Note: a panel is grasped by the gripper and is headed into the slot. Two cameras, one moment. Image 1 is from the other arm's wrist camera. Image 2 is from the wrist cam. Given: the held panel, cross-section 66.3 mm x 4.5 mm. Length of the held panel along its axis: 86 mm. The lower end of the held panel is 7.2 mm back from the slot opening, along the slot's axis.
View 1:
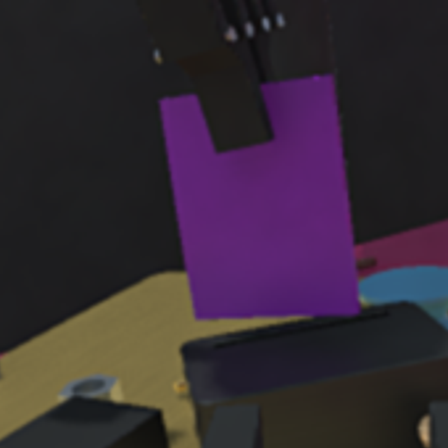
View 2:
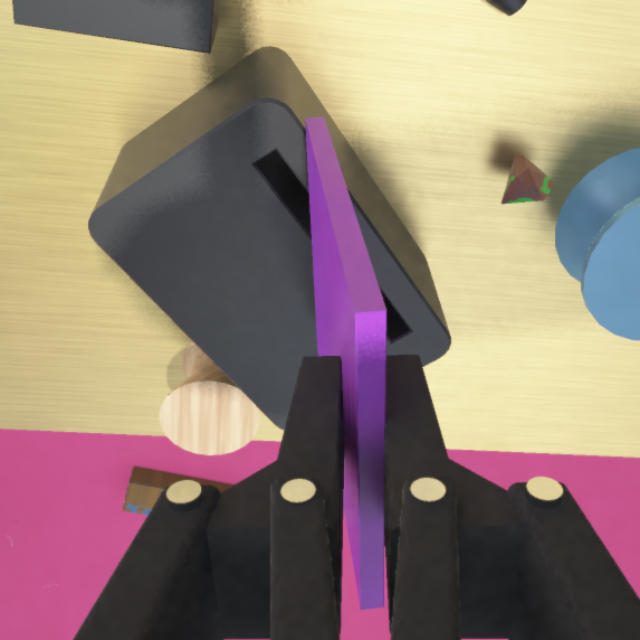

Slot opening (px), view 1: [301, 328]
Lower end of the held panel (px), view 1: [275, 315]
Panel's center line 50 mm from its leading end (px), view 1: [256, 184]
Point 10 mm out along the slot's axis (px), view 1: [298, 304]
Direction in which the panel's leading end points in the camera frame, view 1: [0.13, 0.94, 0.32]
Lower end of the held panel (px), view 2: [320, 243]
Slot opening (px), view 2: [339, 254]
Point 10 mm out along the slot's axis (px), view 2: [341, 273]
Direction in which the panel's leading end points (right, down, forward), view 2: [-0.12, -0.54, 0.83]
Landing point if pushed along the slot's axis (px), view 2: [319, 230]
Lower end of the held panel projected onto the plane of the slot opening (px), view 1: [277, 333]
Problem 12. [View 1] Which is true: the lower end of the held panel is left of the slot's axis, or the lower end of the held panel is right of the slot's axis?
Left
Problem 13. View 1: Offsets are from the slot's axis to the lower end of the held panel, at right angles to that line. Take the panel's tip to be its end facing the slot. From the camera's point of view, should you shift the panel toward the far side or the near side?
The far side
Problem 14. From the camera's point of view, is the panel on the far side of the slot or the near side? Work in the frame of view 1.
The near side
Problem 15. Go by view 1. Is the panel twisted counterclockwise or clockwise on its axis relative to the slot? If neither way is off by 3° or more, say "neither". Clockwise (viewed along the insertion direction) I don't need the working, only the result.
Clockwise
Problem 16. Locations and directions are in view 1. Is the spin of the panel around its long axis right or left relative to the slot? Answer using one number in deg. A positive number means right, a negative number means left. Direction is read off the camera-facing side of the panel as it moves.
-31
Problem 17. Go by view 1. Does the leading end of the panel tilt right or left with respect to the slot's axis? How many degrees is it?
Right, 1°
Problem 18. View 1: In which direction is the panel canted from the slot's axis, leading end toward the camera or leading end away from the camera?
Toward
